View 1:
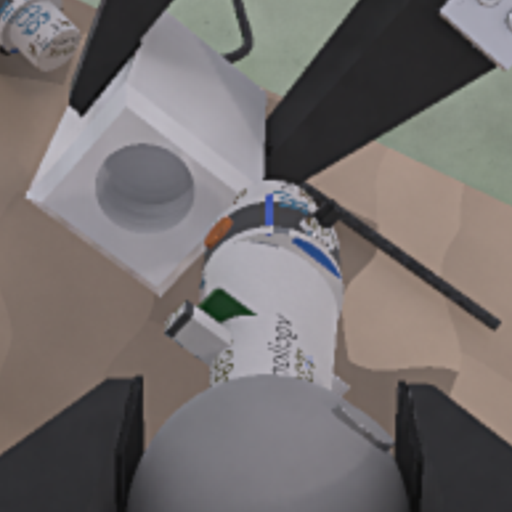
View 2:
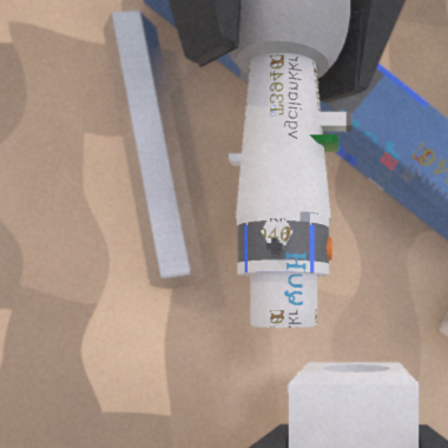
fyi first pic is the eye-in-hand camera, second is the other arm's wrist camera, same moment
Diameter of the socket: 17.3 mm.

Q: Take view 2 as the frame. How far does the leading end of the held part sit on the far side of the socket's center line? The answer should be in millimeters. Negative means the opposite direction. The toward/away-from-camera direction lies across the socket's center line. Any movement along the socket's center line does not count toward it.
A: -13.5
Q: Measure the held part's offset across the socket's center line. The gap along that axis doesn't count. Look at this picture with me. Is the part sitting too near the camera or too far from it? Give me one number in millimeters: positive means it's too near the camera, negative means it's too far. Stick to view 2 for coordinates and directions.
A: +13.5 mm
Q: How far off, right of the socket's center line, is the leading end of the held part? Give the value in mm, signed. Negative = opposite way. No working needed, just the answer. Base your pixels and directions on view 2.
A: -17.6
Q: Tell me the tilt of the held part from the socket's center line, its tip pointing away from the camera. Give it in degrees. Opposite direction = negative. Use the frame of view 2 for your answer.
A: 0
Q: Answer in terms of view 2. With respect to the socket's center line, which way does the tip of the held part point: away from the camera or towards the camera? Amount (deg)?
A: 0 degrees
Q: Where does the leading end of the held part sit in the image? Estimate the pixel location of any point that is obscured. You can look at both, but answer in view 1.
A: (272, 220)
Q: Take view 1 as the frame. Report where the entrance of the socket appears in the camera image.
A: (144, 189)
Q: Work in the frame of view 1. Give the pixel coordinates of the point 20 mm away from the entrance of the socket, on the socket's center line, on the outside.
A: (131, 244)
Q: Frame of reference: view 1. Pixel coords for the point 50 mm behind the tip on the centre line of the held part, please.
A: (269, 403)
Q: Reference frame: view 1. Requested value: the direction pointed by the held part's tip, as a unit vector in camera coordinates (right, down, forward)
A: [0.02, -0.39, 0.92]
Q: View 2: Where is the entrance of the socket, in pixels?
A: (356, 368)
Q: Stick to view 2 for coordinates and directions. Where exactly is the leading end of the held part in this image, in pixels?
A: (284, 326)
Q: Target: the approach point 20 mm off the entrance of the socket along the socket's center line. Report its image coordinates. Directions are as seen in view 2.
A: (356, 290)
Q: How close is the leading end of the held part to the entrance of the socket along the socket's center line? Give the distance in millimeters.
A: 11.2 mm
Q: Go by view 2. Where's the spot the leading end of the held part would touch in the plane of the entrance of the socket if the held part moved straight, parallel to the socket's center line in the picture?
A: (284, 375)
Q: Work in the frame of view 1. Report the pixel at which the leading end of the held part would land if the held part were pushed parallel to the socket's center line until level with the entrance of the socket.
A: (273, 190)
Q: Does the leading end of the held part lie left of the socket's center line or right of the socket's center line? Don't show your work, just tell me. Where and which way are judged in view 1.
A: Right
